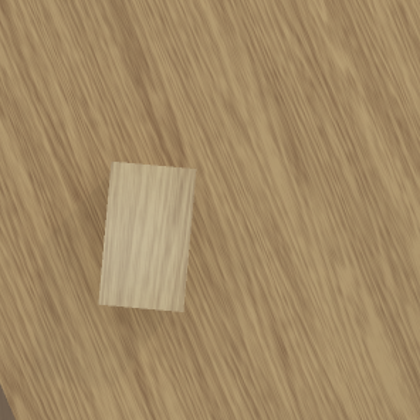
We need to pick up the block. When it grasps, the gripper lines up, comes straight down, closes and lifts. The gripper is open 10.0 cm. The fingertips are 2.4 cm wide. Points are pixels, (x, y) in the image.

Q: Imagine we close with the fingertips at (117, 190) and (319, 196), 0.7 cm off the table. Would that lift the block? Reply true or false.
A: false
